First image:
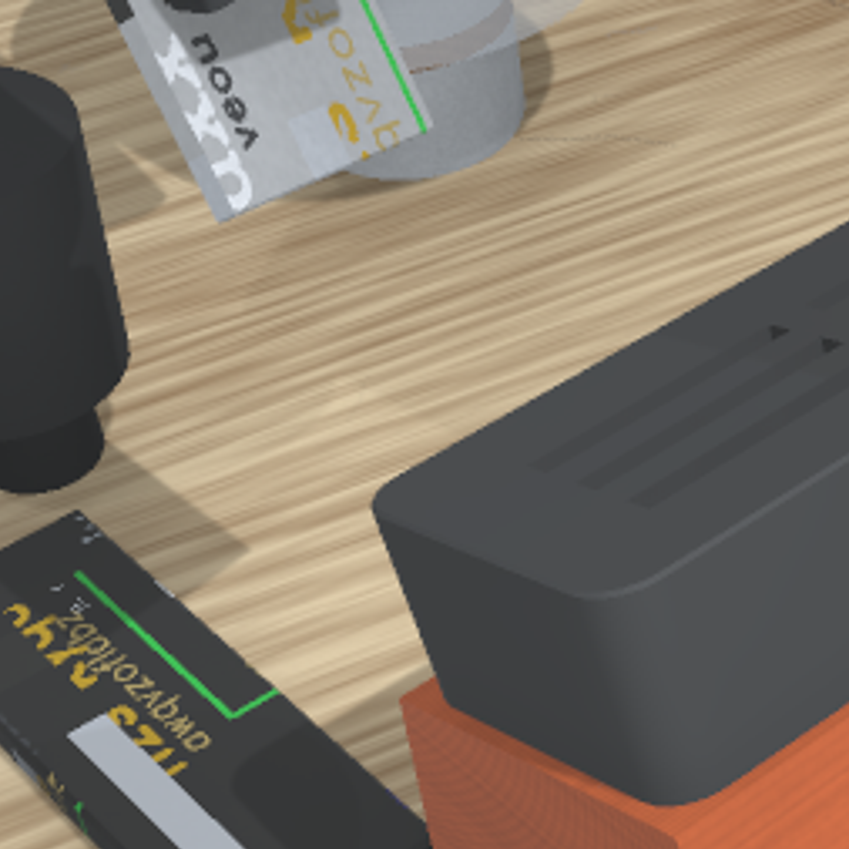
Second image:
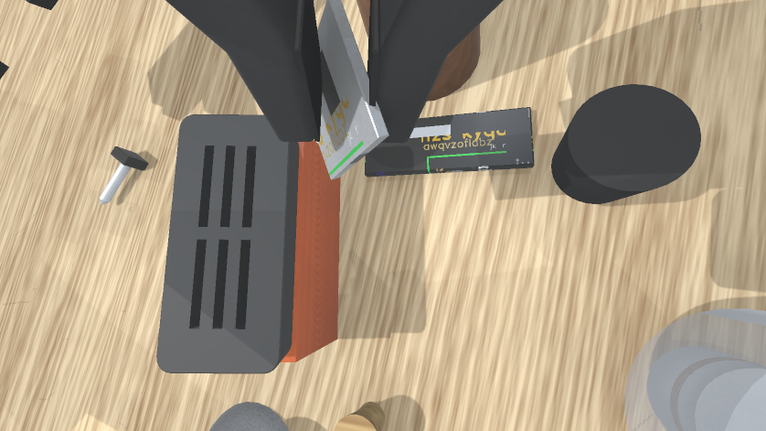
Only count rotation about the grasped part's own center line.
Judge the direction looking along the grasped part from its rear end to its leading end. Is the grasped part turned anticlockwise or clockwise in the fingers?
anticlockwise
